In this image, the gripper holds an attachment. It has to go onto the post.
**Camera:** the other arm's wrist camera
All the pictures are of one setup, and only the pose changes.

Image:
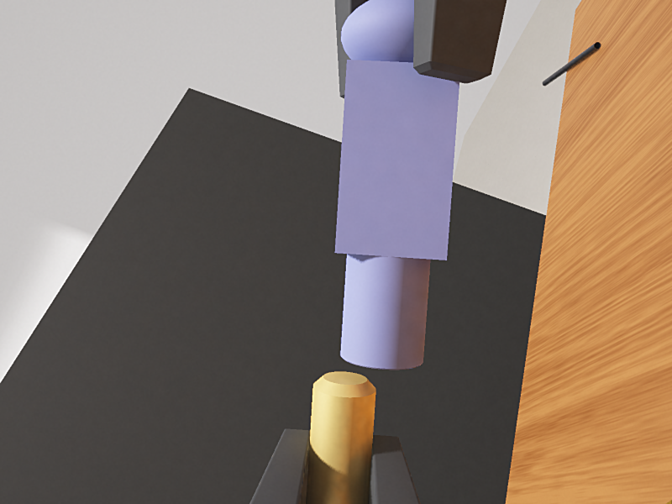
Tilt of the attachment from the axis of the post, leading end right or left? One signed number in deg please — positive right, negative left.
0
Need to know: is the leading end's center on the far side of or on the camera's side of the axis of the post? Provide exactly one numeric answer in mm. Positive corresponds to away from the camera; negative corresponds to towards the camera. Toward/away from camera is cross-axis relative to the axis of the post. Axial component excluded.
7.2
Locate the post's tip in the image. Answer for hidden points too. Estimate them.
(345, 377)
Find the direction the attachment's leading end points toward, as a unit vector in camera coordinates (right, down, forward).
[-0.06, 1.00, 0.05]
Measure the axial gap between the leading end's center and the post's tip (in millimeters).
3.0 mm

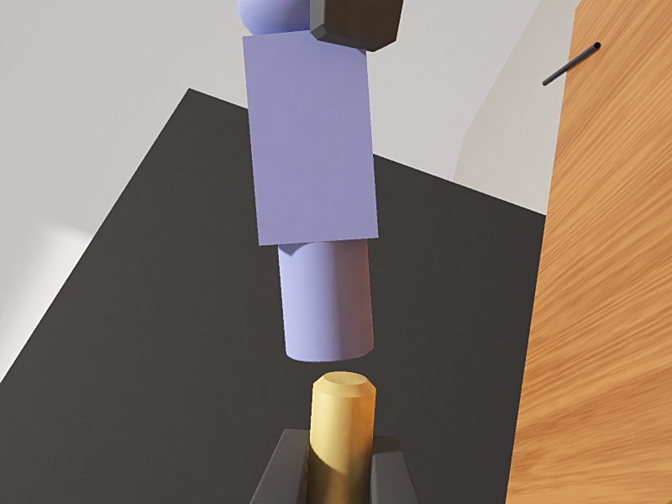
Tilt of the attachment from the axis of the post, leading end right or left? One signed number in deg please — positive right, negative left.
8
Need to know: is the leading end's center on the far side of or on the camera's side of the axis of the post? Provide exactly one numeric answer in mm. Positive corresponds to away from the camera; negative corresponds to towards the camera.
-0.8
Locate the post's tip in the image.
(345, 377)
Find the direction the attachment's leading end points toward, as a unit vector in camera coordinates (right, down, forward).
[0.07, 0.99, 0.07]
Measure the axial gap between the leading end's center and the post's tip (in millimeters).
6.0 mm

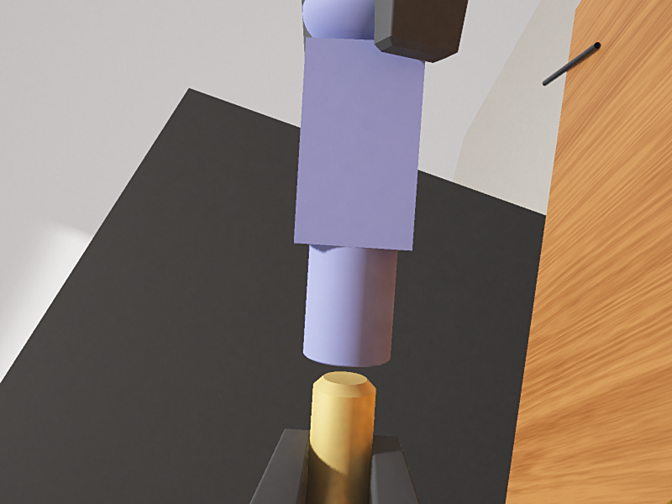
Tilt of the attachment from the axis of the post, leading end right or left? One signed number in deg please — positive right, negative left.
0
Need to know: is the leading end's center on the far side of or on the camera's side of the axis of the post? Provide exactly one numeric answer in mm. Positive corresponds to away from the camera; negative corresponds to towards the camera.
0.0
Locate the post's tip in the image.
(345, 377)
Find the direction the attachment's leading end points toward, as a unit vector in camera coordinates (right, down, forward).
[-0.06, 1.00, 0.05]
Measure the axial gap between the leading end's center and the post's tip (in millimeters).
4.9 mm

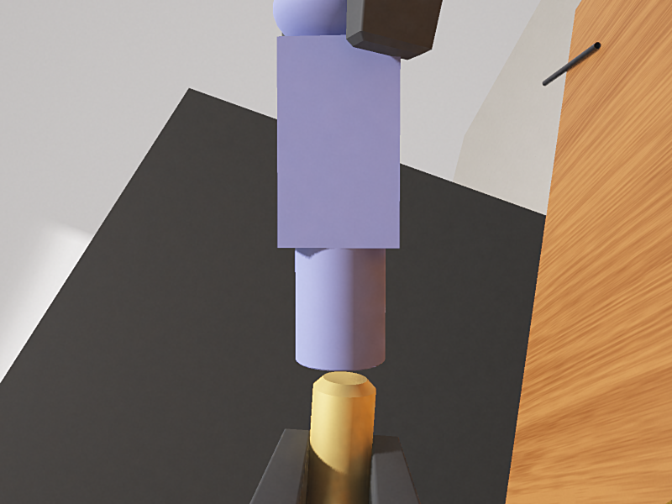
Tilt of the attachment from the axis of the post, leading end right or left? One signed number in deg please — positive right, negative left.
4
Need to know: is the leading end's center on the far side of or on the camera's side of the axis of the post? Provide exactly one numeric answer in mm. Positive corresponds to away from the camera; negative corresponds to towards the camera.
-2.7
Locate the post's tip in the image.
(345, 377)
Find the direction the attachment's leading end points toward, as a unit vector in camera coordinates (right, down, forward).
[0.00, 1.00, 0.05]
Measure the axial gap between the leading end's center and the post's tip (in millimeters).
4.7 mm

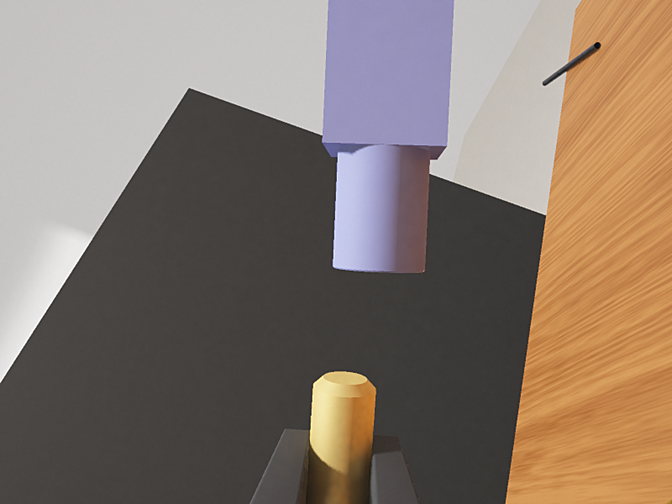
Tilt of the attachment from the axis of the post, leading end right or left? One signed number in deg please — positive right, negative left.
1
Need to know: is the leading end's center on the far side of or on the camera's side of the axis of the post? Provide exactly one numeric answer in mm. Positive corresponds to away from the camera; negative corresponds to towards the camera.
-4.6
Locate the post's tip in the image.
(345, 377)
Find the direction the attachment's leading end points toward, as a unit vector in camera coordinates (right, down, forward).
[-0.04, 1.00, 0.02]
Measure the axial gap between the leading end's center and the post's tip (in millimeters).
24.1 mm

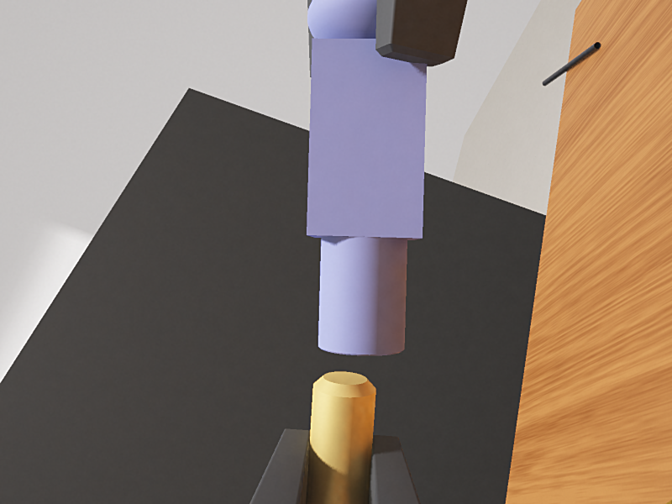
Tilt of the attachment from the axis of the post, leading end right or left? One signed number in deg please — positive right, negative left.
2
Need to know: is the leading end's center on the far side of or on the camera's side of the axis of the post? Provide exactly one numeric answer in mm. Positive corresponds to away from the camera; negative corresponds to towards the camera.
1.5
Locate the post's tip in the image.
(345, 377)
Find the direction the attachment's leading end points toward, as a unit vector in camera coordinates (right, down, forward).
[-0.03, 1.00, -0.01]
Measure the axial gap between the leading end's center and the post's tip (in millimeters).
6.4 mm

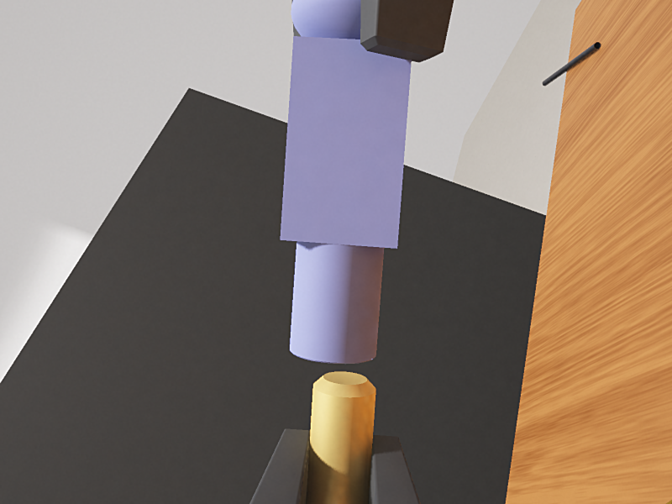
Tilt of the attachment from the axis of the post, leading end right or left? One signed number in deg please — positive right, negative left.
0
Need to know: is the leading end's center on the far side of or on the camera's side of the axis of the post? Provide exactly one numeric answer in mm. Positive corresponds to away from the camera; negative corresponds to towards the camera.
0.7
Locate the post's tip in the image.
(345, 377)
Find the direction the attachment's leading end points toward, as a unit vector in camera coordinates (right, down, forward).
[-0.07, 1.00, 0.05]
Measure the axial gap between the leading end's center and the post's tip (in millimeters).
5.1 mm

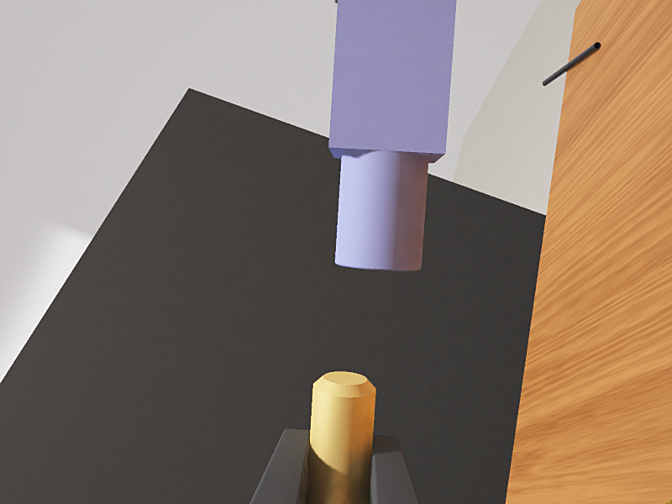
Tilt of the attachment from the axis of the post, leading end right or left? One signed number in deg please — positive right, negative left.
0
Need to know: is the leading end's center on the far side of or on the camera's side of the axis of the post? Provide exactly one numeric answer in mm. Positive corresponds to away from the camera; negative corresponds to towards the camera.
2.9
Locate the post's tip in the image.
(345, 377)
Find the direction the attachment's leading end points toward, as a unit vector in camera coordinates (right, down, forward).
[-0.06, 1.00, 0.05]
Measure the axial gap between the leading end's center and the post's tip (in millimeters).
24.1 mm
